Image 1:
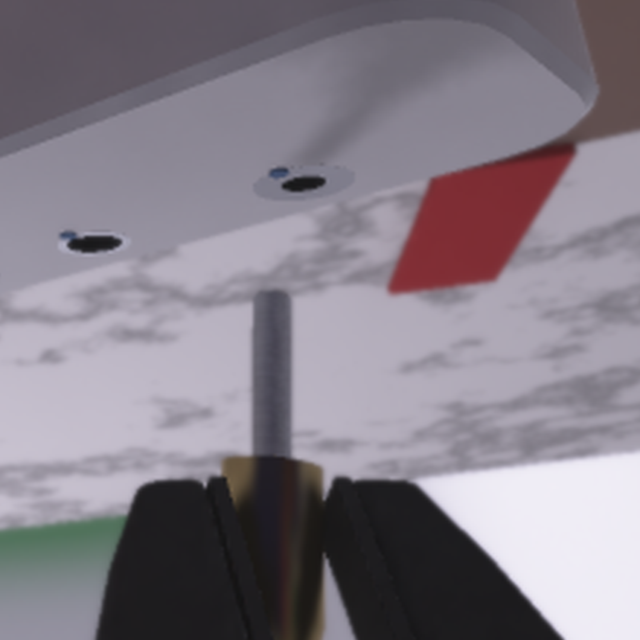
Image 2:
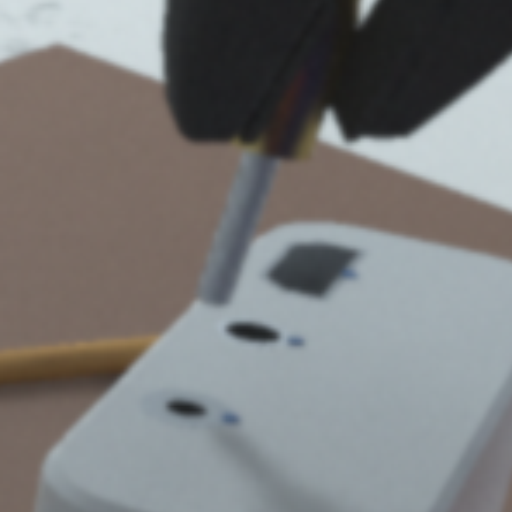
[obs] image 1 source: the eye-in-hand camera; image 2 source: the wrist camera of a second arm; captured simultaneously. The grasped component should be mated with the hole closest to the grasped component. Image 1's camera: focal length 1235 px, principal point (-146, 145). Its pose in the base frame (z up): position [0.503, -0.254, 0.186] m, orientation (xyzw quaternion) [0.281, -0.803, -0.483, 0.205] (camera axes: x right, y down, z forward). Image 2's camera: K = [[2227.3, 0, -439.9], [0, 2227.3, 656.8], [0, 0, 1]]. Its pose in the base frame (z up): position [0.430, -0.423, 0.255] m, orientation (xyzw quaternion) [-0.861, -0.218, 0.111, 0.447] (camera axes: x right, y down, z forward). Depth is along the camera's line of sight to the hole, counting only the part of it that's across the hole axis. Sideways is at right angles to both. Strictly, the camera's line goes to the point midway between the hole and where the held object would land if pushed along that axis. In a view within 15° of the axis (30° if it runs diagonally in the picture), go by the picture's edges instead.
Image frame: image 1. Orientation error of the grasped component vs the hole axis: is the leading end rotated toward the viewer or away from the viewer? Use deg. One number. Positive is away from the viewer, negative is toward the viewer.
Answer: 3
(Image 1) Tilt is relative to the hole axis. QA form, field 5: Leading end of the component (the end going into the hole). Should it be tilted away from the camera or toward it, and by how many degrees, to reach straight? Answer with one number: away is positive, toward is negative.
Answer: -3°
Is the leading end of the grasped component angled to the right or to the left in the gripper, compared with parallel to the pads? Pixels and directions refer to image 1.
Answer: Right
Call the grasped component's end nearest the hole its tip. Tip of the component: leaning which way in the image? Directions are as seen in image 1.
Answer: Right
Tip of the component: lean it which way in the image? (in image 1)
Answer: Left
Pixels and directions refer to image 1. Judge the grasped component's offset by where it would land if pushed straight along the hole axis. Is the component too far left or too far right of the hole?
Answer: left
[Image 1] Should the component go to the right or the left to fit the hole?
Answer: It should go to the right.
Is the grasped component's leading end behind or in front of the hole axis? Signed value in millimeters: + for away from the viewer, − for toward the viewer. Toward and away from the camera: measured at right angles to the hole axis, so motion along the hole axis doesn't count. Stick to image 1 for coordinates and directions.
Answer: 3.3
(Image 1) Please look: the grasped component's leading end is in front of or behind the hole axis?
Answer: Behind
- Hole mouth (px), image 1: (303, 183)
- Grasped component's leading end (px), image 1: (272, 293)
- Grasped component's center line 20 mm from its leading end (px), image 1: (271, 485)
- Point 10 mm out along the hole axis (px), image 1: (317, 274)
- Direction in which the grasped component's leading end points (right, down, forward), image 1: [0.14, -0.91, 0.39]
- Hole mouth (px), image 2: (185, 408)
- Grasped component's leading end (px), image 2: (211, 302)
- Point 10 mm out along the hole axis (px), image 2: (203, 325)
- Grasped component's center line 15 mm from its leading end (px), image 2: (256, 172)
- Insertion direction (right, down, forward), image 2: [-0.05, 0.86, 0.51]
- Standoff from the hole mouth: 10.6 mm
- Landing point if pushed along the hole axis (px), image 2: (192, 390)
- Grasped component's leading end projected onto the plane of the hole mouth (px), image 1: (259, 199)
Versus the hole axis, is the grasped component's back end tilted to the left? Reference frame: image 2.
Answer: No
